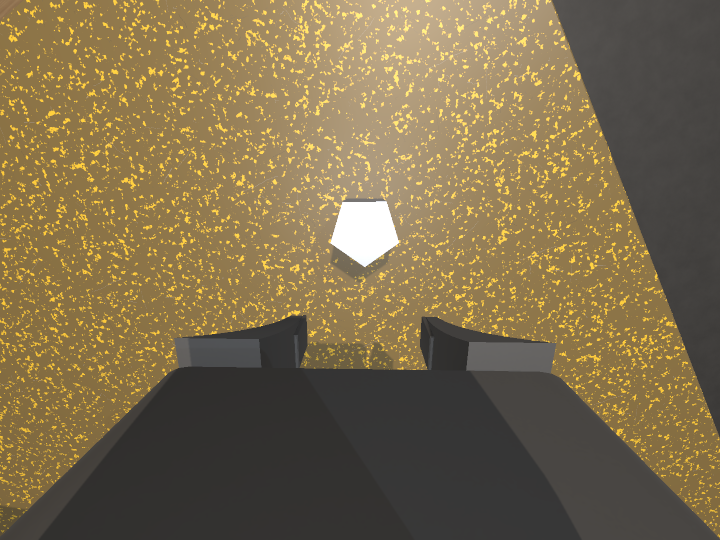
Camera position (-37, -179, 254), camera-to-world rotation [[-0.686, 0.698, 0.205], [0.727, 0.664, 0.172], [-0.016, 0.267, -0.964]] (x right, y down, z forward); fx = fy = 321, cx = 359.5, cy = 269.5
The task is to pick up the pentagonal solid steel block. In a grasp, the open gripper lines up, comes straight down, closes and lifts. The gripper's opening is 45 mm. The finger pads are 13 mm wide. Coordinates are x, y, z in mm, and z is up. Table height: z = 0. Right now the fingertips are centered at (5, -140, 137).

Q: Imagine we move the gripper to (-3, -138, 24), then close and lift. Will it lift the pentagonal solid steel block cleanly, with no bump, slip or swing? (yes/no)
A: no

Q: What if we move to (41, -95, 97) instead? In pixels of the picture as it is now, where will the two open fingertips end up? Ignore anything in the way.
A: (339, 391) and (419, 392)

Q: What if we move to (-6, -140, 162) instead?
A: (315, 342) and (457, 344)

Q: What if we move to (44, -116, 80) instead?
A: (312, 355) and (386, 356)

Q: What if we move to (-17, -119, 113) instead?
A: (380, 305) and (477, 306)
